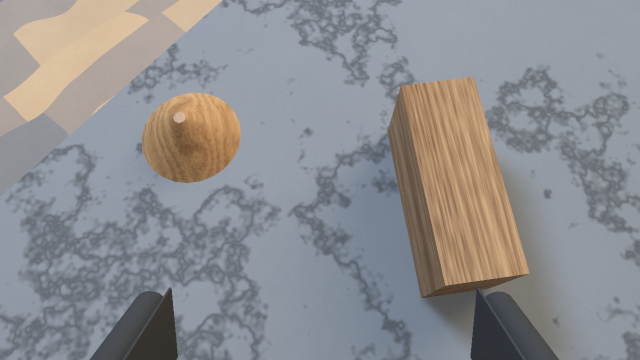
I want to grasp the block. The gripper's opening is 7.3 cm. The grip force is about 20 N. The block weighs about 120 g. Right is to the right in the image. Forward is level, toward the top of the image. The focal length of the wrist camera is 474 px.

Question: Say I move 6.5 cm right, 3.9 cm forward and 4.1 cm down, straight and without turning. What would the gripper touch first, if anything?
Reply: Nothing

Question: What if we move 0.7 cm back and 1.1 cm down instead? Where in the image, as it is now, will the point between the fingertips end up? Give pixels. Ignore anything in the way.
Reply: [323, 351]

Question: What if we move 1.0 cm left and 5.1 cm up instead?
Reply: [250, 304]

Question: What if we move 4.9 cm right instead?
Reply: [523, 322]

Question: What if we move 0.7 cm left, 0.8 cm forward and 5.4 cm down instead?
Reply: [305, 307]

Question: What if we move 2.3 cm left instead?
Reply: [229, 324]

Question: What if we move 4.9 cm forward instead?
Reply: [323, 138]
